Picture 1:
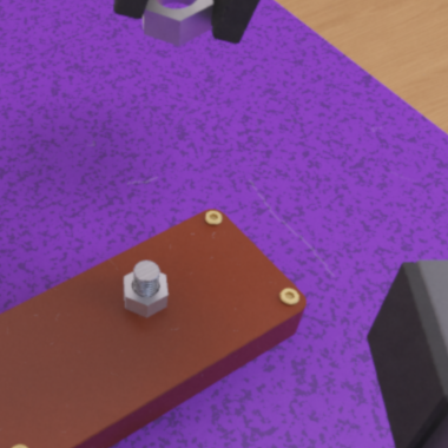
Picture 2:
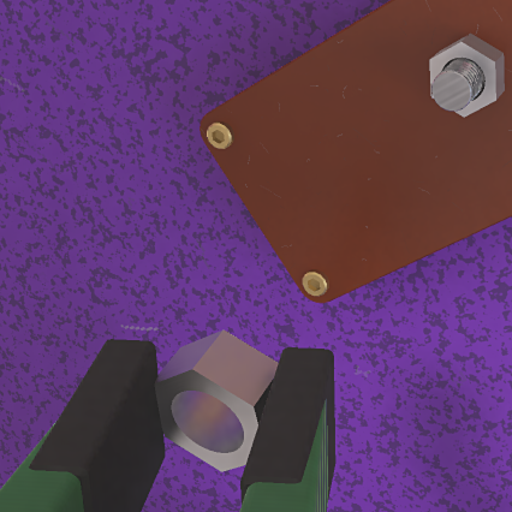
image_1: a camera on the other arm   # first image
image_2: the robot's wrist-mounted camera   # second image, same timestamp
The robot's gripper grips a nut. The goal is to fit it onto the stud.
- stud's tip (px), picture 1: (146, 270)
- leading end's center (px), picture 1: (175, 19)
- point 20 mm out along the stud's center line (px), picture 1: (149, 226)
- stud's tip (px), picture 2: (451, 91)
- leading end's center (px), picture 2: (238, 380)
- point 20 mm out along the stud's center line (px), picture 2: (416, 126)
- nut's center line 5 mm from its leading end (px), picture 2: (215, 410)
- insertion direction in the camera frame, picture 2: [0.32, -0.36, 0.88]
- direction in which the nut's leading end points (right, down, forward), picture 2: [0.36, -0.52, 0.78]
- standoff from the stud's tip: 90 mm
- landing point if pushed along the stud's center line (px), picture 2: (462, 125)
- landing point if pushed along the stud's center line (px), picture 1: (154, 287)
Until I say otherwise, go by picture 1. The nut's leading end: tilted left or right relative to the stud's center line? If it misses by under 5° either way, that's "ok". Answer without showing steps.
ok
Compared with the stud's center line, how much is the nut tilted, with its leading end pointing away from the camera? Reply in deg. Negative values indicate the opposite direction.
11
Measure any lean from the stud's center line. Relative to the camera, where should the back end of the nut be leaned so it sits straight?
Away from the camera
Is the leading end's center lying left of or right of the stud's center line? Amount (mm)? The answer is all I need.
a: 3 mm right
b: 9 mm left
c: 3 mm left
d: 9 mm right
a
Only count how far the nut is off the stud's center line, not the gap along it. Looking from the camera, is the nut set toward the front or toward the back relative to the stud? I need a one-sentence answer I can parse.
It is set toward the front.
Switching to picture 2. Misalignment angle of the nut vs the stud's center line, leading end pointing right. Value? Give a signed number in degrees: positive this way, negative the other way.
3
